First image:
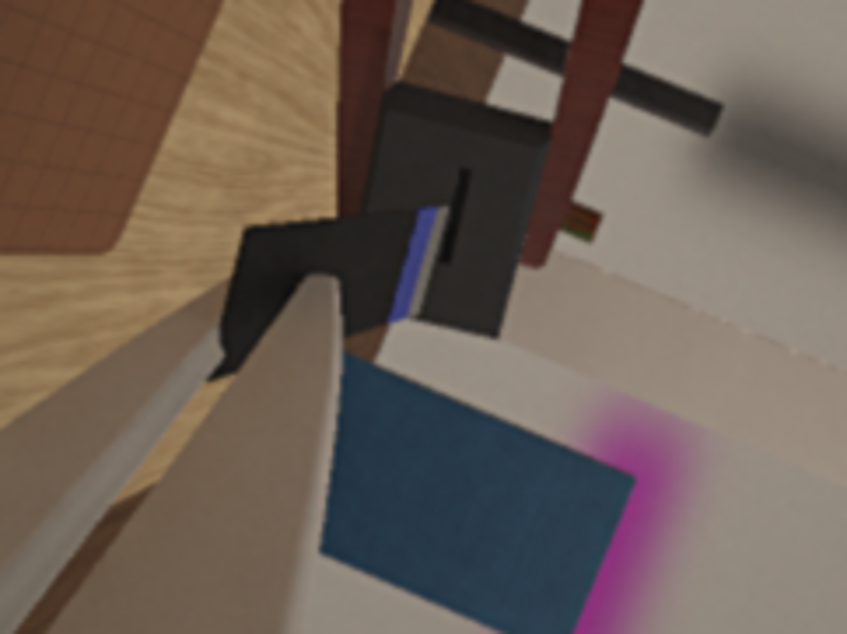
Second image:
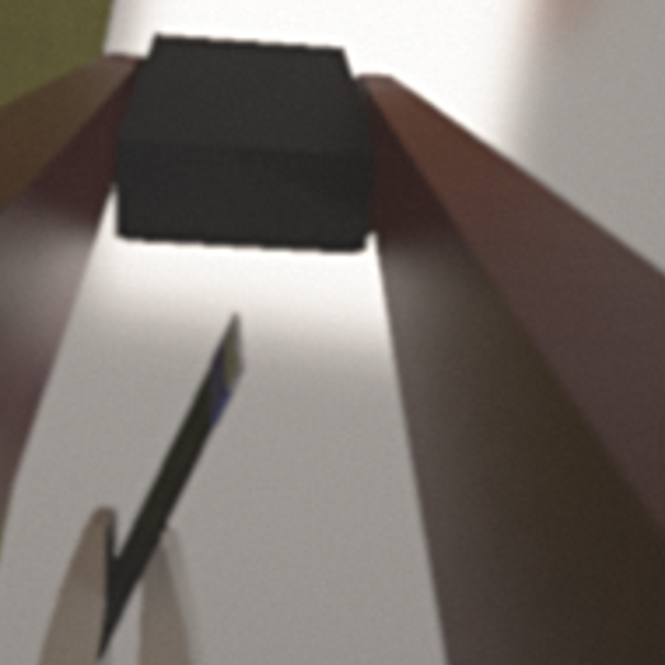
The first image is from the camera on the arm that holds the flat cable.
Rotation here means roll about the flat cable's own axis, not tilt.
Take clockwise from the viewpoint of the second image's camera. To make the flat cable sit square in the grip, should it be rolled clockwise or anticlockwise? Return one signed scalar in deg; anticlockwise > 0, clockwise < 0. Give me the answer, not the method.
-18

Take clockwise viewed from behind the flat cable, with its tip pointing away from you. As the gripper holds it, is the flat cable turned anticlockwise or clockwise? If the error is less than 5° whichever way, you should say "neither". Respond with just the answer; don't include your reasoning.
Clockwise
